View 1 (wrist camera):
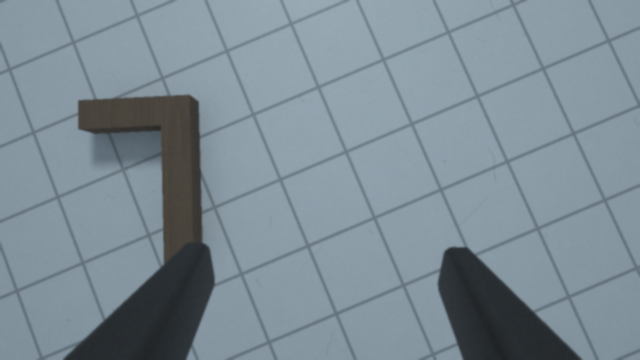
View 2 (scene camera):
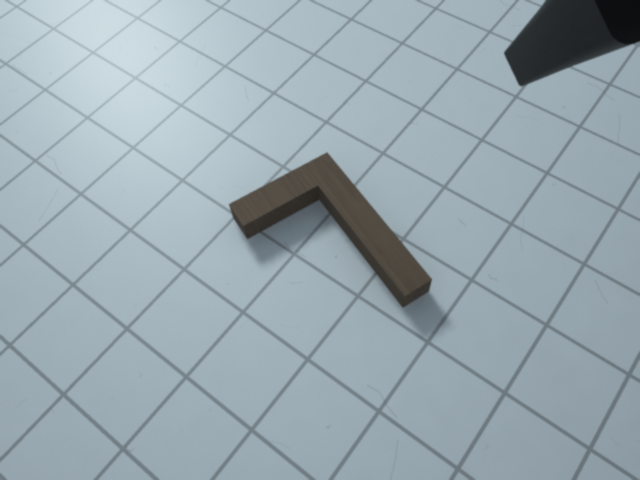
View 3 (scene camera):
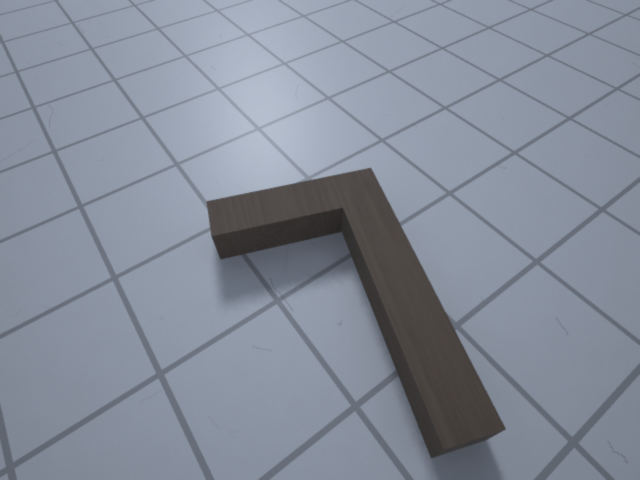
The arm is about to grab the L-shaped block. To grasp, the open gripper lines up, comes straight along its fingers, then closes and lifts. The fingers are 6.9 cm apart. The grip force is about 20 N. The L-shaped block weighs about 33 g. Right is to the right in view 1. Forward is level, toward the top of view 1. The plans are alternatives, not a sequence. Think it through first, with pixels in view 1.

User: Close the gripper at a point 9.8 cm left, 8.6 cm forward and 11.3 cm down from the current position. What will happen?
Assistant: Open fingertips: [121, 94] and [227, 95]
Their height above the table: 2.2 cm
Way in: clear.
Between the pads: nothing. They close 0.1 cm short of it.
Answer: The fingers miss it, and close on air.

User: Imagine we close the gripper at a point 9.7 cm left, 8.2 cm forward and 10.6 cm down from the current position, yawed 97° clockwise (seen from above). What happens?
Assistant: Open fingertips: [161, 152] and [178, 43]
Their height above the table: 3.0 cm
Way in: clear.
Between the pads: nothing. They close 1.0 cm short of it.
Answer: The fingers miss it, and close on air.

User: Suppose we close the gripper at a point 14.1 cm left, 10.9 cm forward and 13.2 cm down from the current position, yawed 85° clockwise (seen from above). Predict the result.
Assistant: Open fingertips: [122, 24] and [127, 120]
Their height above the table: 0.4 cm
Way in: a finger hits the L-shaped block at [94, 120].
Answer: A finger hits the L-shaped block on the way in.

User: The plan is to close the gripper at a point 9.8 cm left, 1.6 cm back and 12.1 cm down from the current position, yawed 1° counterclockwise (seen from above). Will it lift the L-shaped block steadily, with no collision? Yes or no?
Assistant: Open fingertips: [122, 254] and [227, 254]
Their height above the table: 1.5 cm
Way in: clear.
The fingers overlap it by 0.6 cm from their tips.
Width at the pads: 1.9 cm
Once gripped, the pads press on it head-on.
Weight: about 33 g
Center of mass: [163, 160]
The pads can hold that.
Answer: Yes

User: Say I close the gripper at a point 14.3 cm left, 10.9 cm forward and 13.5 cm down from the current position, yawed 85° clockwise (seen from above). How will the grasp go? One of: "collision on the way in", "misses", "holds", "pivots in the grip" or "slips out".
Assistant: Open fingertips: [123, 25] and [127, 120]
Their height above the table: 0.1 cm
Way in: a finger hits the L-shaped block at [88, 119].
Answer: collision on the way in

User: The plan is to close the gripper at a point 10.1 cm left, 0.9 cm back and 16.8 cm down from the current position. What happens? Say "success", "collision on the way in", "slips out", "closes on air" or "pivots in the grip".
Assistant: Open fingertips: [155, 234] and [242, 235]
Their height above the table: -3.3 cm
Way in: a finger hits the table at [231, 280].
Answer: collision on the way in
